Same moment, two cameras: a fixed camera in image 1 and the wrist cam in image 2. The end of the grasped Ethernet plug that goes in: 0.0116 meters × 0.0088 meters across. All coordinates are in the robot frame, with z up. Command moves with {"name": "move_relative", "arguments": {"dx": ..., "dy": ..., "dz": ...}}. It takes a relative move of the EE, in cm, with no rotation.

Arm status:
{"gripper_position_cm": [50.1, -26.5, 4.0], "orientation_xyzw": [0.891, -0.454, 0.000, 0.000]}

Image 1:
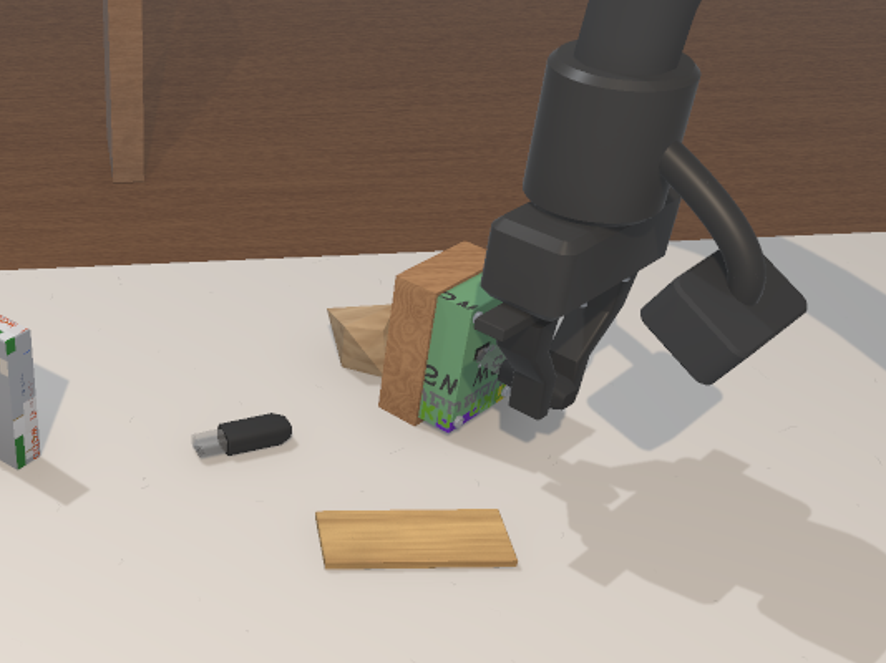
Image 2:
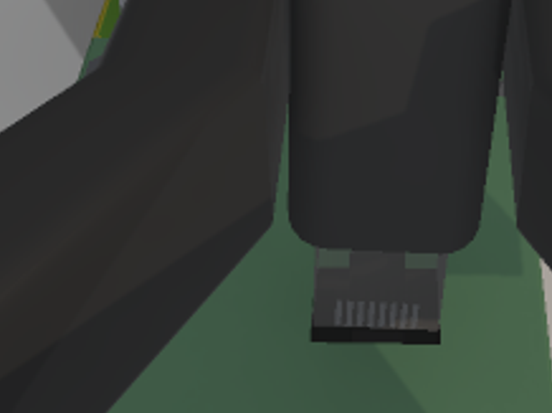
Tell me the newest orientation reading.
[0.891, -0.454, 0.000, 0.000]
